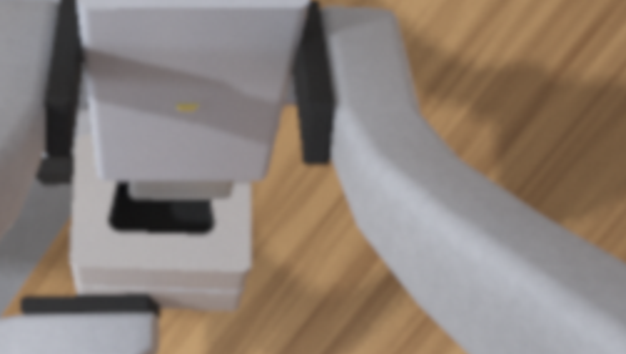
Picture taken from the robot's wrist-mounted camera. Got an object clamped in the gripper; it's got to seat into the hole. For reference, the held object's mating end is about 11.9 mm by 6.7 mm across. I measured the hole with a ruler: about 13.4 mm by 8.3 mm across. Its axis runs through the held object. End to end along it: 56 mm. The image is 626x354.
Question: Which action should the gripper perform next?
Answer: Move the object 2.1 mm to the left. Then slide it straight in.
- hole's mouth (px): [161, 201]
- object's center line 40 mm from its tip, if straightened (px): [188, 42]
